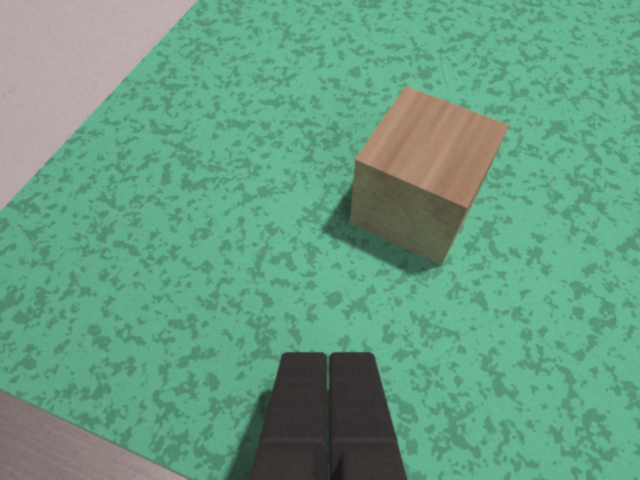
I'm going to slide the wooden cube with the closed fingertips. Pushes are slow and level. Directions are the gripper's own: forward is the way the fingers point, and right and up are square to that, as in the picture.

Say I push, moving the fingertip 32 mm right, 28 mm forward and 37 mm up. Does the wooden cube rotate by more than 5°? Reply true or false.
true
